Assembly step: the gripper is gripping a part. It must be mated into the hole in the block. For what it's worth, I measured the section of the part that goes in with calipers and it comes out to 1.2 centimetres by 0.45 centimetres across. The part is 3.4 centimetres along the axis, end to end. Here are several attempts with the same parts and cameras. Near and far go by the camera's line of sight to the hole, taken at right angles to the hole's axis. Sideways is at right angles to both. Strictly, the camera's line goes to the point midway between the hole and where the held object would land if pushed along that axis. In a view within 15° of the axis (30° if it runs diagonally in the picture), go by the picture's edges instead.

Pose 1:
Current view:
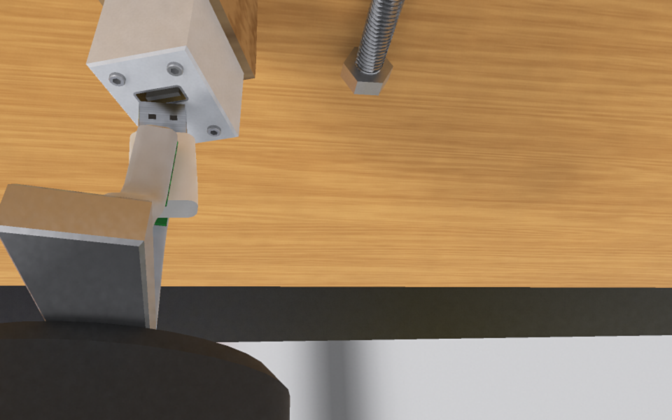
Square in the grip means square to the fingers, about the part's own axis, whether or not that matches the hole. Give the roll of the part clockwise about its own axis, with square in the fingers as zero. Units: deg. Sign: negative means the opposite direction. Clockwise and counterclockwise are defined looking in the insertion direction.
0.8
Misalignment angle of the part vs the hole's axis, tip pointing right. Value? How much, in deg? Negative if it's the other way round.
-7.2
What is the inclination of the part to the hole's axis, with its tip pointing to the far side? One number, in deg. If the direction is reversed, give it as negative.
7.1
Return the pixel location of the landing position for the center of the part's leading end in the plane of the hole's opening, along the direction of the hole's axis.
[163, 102]
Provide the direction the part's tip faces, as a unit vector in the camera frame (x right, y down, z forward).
[-0.20, -0.81, 0.55]

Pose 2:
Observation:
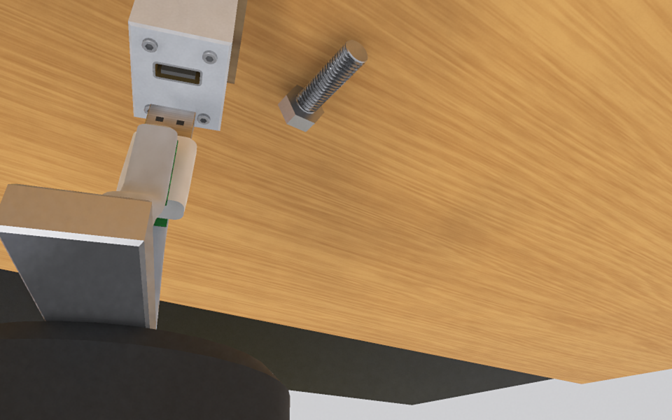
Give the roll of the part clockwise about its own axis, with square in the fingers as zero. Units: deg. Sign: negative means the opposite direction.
-0.1
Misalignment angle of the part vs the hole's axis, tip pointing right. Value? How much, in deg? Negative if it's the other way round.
1.5
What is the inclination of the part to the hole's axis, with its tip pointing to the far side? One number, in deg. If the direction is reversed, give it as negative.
5.9
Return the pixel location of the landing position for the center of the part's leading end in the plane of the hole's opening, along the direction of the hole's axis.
[180, 78]
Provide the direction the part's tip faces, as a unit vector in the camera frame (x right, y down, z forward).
[-0.04, -0.77, 0.64]

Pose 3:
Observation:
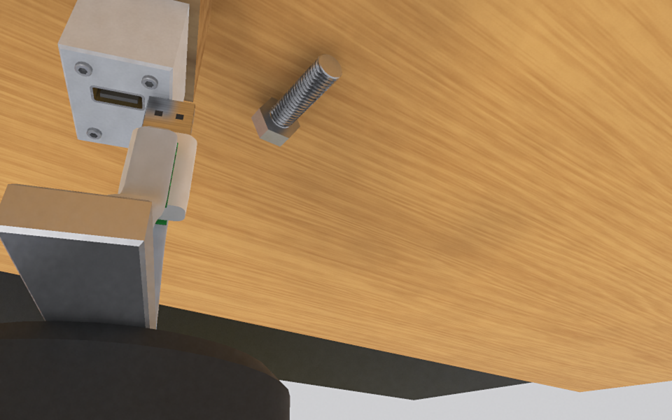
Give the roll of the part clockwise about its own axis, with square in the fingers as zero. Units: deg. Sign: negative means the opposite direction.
0.0
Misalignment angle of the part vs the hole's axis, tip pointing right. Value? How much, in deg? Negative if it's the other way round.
-1.7
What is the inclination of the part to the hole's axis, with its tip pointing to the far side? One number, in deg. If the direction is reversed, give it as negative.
-0.1
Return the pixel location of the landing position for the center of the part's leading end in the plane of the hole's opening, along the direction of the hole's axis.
[172, 102]
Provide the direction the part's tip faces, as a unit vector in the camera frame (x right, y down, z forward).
[-0.02, -0.85, 0.53]

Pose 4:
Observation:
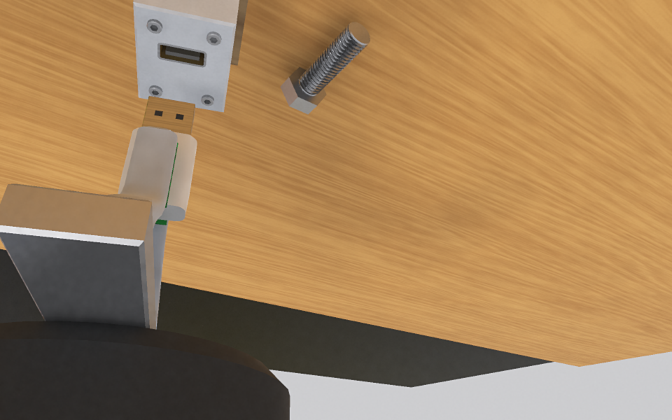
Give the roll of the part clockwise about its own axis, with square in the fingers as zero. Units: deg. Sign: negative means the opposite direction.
0.0
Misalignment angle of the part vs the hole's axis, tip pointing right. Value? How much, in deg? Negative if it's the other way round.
0.0
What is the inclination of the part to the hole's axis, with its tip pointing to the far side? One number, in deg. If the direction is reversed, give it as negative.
0.0
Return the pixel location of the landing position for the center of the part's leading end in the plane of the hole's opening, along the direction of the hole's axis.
[182, 55]
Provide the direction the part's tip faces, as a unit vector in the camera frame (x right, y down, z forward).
[-0.02, -0.85, 0.53]

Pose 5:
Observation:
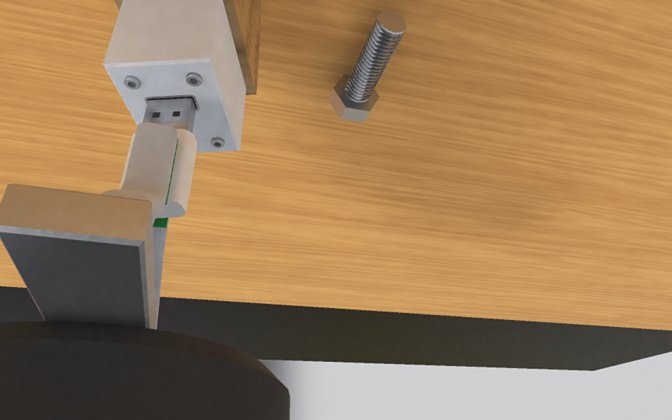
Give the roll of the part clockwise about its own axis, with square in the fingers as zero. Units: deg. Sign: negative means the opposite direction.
-18.6
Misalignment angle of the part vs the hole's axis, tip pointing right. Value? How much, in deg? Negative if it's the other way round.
0.0
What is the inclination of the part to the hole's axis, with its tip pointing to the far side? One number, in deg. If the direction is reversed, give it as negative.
0.0
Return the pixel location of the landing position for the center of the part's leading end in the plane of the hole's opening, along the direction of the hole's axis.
[172, 104]
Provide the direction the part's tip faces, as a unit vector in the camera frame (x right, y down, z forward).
[-0.02, -0.85, 0.53]
